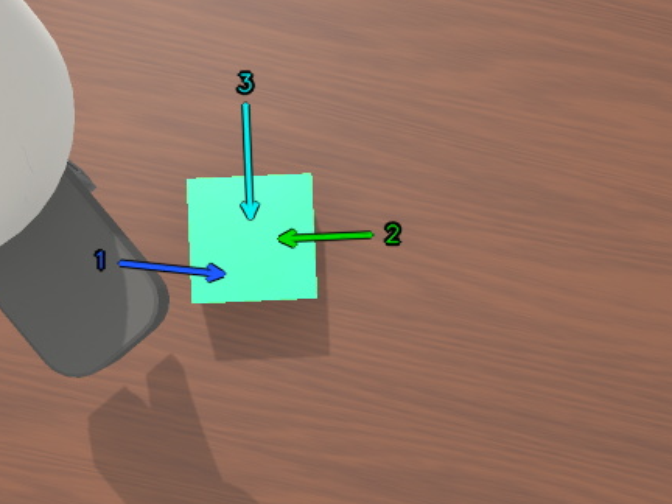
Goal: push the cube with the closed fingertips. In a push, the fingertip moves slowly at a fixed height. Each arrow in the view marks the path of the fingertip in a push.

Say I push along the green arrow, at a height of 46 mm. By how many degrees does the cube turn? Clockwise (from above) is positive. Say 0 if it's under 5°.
0
